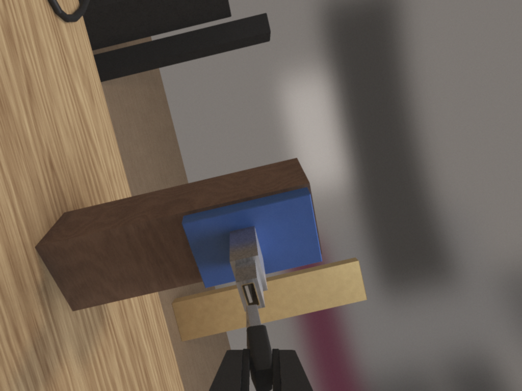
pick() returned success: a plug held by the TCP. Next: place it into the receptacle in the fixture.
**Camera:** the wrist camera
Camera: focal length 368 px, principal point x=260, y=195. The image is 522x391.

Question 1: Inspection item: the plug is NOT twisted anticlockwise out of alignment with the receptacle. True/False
True
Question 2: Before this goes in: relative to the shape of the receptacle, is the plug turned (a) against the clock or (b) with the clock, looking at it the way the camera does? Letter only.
b
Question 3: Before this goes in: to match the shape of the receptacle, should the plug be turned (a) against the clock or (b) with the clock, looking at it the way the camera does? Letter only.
a
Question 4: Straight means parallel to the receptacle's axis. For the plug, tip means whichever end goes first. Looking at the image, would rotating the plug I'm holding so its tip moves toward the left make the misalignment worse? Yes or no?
Yes
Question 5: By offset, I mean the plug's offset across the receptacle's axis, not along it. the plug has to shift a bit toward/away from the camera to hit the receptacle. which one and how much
toward, 2.1 mm
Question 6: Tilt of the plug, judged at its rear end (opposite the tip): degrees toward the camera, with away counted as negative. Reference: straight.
-2.1°
